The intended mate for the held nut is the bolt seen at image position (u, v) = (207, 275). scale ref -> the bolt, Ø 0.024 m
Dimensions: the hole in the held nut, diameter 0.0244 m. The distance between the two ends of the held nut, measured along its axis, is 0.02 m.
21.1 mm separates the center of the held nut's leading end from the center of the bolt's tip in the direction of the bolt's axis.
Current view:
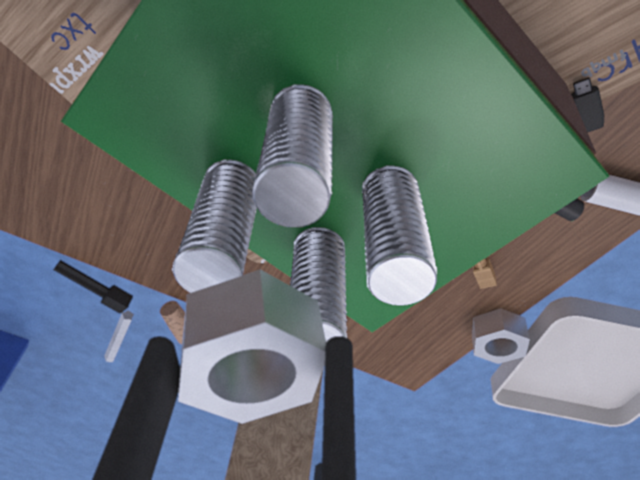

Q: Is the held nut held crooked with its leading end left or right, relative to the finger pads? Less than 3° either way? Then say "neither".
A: Left

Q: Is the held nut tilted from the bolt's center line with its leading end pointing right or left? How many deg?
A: Left, 10°

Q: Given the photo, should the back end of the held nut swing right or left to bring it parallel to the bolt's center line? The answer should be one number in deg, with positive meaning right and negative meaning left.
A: -10
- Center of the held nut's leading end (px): [249, 322]
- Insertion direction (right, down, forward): [0.02, -0.63, 0.77]
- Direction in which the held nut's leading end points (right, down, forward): [-0.15, -0.63, 0.76]
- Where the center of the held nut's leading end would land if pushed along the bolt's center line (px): [257, 275]
